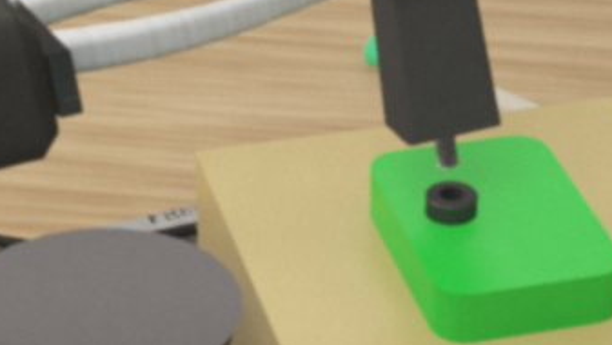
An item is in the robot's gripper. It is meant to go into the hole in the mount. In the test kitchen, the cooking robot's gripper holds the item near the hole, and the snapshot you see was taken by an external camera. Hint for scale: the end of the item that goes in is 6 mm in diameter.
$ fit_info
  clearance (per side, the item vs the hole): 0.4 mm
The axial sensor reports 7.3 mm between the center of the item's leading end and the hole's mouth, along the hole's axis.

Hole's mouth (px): x=451, y=193
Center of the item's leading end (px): x=448, y=165
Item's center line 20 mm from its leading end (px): x=437, y=94
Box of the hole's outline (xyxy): [438, 187, 464, 200]
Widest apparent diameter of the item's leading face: 21 px
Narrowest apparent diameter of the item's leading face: 7 px
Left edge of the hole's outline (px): x=438, y=193
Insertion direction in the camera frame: [-0.02, 0.83, 0.55]
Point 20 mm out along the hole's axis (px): x=454, y=129
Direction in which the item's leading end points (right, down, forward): [0.15, 0.92, 0.35]
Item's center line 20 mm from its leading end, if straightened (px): x=451, y=100
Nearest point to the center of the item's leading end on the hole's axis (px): x=452, y=170
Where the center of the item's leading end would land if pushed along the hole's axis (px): x=447, y=188
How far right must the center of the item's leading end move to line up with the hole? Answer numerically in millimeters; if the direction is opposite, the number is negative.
1
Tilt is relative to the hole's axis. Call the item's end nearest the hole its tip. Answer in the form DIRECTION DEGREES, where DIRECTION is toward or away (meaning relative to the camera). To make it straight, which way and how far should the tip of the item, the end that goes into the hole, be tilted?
away 12
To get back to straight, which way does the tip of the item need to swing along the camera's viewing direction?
Away from the camera
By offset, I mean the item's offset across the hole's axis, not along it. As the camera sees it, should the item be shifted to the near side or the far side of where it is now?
the near side
